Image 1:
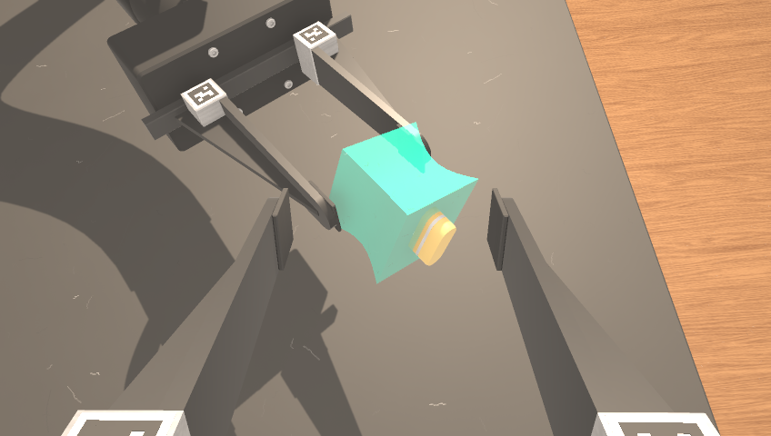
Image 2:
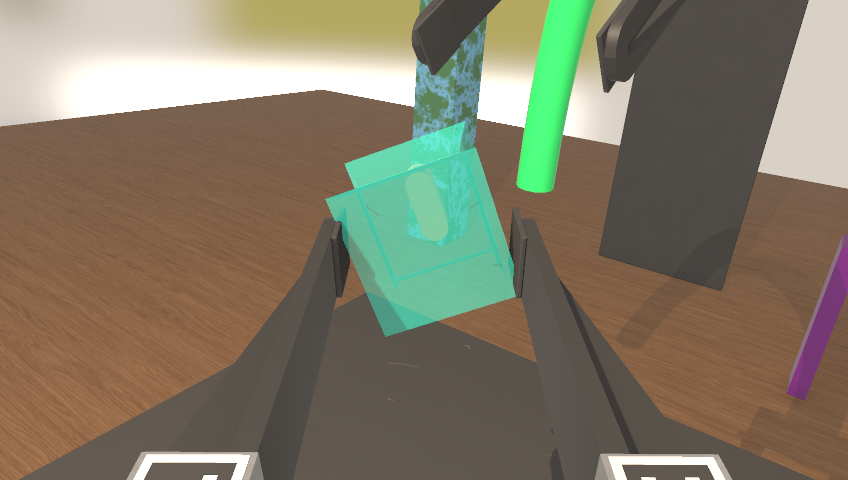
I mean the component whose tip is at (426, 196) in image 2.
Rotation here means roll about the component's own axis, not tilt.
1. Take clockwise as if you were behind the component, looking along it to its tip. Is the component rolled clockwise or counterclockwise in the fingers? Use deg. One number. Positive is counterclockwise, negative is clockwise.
19
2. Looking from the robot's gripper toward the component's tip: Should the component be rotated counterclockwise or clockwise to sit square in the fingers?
Clockwise
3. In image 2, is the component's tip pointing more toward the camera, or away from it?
Away
